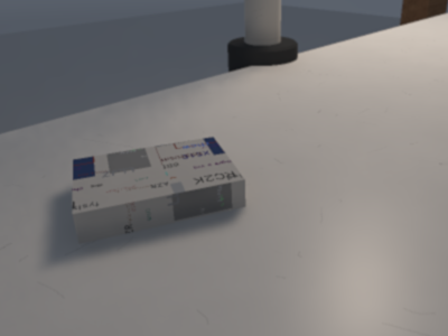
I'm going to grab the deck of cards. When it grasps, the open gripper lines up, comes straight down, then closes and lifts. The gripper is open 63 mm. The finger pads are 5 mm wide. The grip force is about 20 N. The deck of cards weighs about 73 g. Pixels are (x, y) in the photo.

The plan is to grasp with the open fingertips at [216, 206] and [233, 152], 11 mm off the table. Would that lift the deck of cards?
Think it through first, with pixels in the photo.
Way in: clear.
The fingers overlap it by 7 mm from their tips.
They meet a corner or a slope.
That's too steep for friction to hold.
Answer: No
